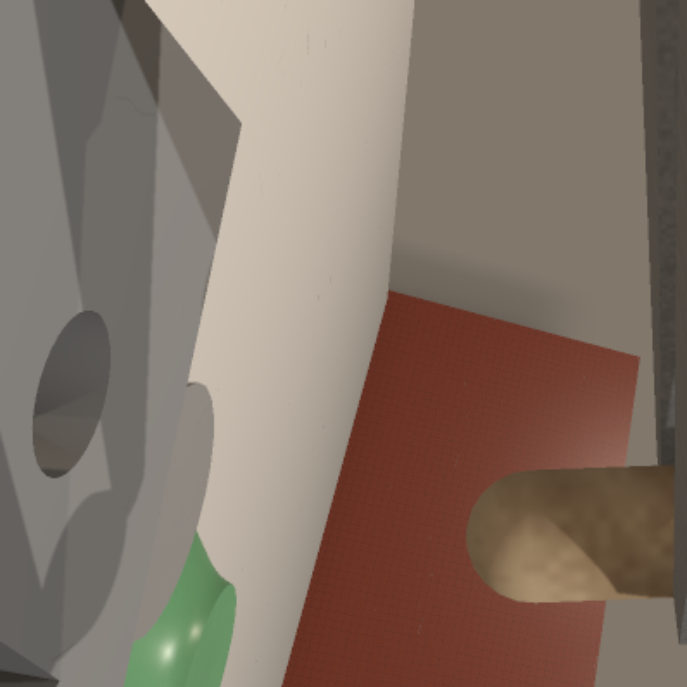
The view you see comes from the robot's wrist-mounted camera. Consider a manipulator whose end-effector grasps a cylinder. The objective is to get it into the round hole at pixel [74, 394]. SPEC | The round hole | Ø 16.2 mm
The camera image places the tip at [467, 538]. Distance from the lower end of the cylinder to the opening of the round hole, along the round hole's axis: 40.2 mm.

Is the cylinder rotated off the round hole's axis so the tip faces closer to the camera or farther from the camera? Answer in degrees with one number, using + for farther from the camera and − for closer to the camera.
11
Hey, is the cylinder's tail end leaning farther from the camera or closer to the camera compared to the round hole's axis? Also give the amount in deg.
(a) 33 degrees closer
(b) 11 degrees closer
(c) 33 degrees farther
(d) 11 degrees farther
b
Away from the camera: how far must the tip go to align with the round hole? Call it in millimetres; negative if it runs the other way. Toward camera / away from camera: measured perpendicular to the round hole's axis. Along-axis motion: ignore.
-17
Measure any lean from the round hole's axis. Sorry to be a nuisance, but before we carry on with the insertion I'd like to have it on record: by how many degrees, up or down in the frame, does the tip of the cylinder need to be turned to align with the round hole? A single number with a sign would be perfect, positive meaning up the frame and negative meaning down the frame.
+15°
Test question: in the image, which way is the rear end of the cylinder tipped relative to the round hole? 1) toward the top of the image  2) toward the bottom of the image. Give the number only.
1
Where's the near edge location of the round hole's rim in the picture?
[39, 383]
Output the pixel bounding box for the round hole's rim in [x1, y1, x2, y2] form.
[32, 310, 110, 477]
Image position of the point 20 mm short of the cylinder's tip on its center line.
[634, 532]
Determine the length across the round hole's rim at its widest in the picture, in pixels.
171 px
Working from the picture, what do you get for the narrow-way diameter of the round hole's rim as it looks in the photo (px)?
68 px
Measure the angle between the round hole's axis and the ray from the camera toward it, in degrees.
70 degrees
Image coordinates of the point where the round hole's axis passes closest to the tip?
[490, 490]
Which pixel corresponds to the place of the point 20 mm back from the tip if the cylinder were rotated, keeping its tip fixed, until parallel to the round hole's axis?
[625, 573]
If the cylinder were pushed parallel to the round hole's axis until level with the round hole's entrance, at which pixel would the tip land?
[117, 461]
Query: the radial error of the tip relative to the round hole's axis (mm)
17 mm
